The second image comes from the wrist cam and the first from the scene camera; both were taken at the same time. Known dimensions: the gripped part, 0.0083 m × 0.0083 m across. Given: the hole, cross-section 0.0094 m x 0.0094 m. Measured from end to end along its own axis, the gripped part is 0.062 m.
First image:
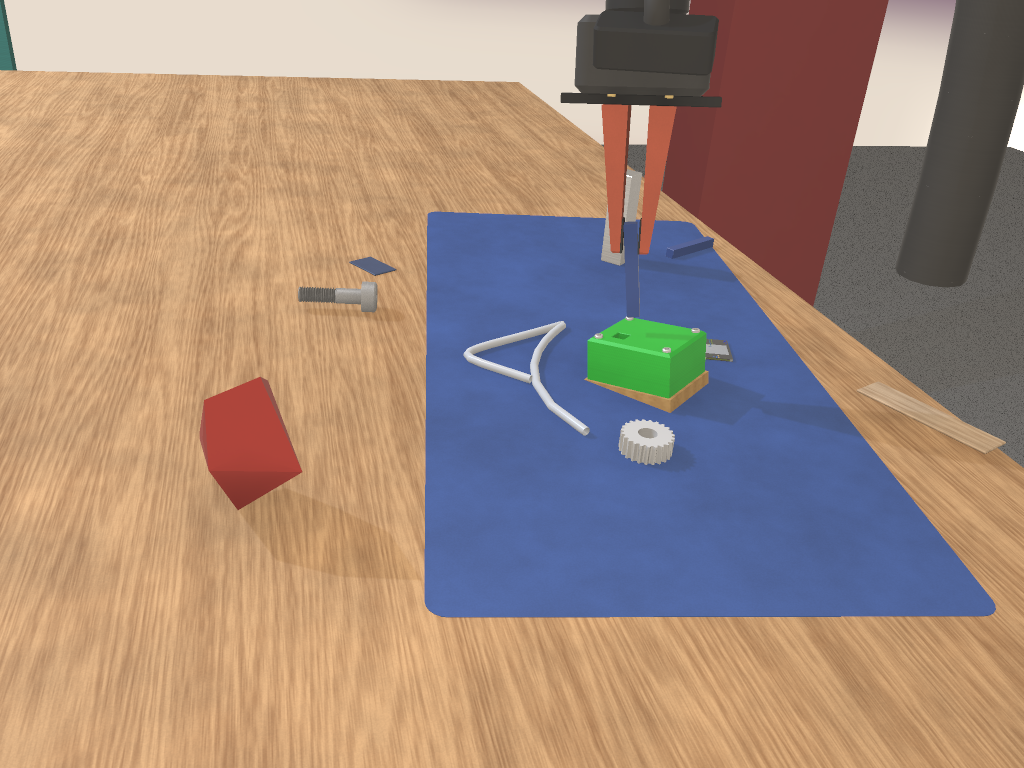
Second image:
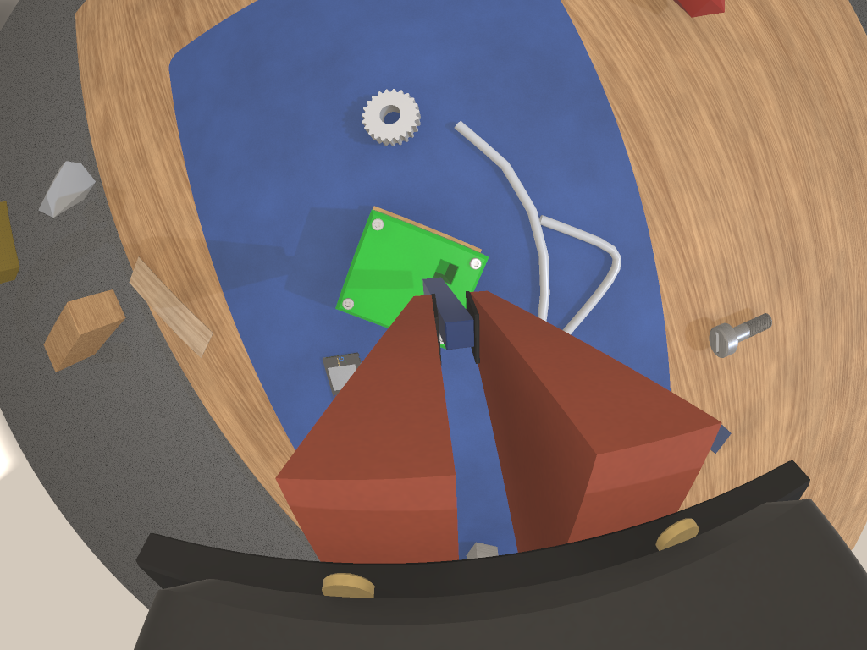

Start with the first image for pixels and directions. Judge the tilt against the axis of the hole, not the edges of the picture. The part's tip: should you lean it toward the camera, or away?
away

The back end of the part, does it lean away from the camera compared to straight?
Yes

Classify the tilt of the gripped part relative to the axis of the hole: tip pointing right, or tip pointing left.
right

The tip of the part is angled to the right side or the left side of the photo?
It is angled to the right side.

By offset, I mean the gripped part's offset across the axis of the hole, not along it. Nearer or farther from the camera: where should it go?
nearer

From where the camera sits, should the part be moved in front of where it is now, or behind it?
in front

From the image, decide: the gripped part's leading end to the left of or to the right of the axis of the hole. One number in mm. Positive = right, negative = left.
8

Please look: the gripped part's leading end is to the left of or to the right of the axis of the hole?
right

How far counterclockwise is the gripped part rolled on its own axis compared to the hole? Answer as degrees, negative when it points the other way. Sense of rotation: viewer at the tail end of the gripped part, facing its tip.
26.6
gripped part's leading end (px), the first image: [633, 315]
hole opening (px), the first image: [621, 335]
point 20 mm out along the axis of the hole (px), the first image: [621, 307]
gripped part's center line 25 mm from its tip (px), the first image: [632, 278]
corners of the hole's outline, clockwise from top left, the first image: [611, 336], [618, 332], [630, 334], [623, 339]
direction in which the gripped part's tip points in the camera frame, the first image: [0.09, 0.92, 0.37]
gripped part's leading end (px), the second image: [432, 287]
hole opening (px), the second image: [445, 272]
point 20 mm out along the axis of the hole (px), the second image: [451, 279]
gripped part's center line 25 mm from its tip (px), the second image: [440, 301]
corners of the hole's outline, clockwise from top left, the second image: [440, 259], [458, 266], [450, 284], [433, 277]
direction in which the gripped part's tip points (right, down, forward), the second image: [-0.13, -0.32, 0.94]
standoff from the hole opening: 13 mm
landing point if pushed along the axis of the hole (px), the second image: [430, 281]
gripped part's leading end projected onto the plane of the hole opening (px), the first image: [633, 334]

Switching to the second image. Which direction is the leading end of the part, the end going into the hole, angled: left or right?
left

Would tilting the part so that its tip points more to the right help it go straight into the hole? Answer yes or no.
yes
